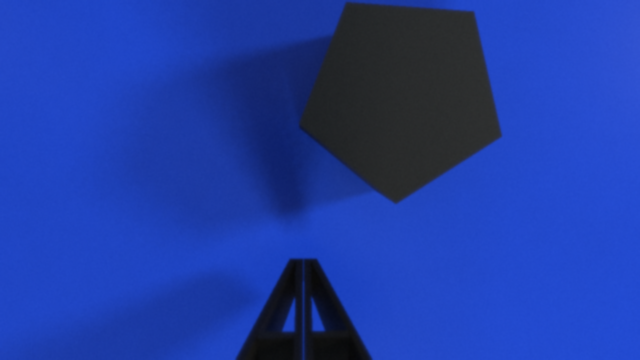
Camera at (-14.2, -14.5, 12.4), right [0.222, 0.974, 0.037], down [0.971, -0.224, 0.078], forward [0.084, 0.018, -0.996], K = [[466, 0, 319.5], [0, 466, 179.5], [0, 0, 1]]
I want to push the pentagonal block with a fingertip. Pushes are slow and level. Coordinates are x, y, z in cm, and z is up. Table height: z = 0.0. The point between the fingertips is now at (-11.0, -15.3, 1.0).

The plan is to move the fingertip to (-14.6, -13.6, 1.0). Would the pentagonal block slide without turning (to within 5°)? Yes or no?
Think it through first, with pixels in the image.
The push goes from (303, 275) to (337, 119).
In the image, it goes mostly up.
The center of mass is at (391, 102).
The push's line passes left of the center of mass.
Pushing up, left of the center of mass, turns it clockwise.
Answer: No

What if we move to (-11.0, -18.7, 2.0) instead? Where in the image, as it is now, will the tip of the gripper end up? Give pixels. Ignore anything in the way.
(154, 321)

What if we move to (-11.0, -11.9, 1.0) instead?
(433, 245)
